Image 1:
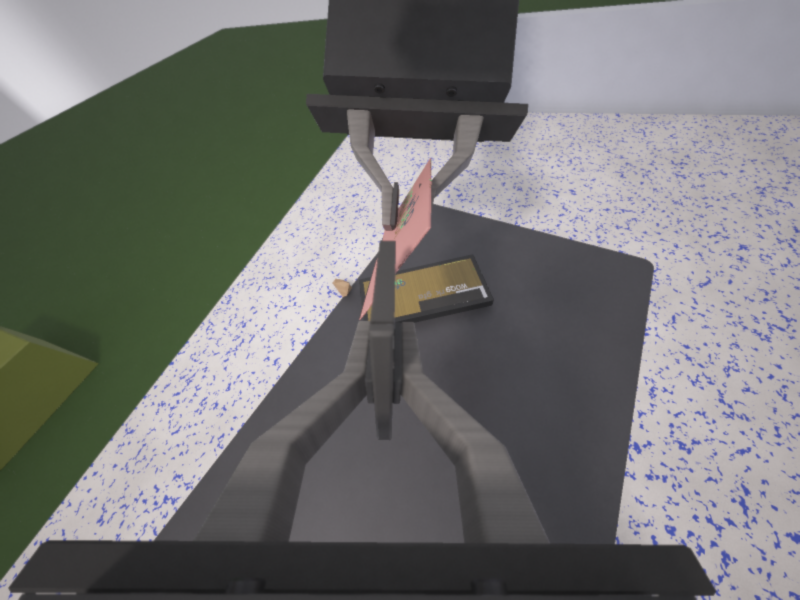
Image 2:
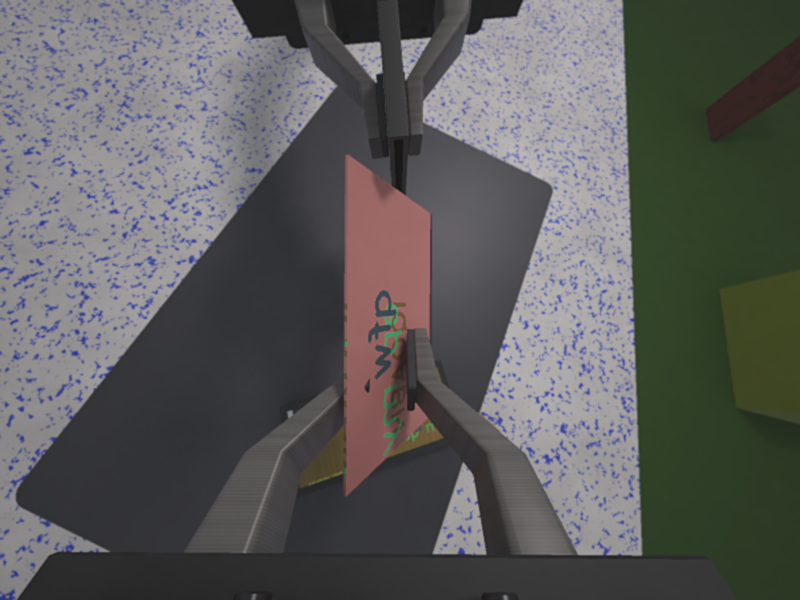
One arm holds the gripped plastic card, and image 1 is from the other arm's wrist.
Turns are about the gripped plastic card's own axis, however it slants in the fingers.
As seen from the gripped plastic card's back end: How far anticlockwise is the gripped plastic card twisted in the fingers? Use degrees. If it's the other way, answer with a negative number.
30

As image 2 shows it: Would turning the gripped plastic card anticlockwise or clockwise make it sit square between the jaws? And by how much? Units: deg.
clockwise, 30 deg

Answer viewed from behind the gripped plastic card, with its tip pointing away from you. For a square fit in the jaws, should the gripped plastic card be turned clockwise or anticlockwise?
clockwise

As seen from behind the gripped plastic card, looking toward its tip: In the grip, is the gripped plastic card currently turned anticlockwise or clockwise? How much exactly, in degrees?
anticlockwise, 30 deg

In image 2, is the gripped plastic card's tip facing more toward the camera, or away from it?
away
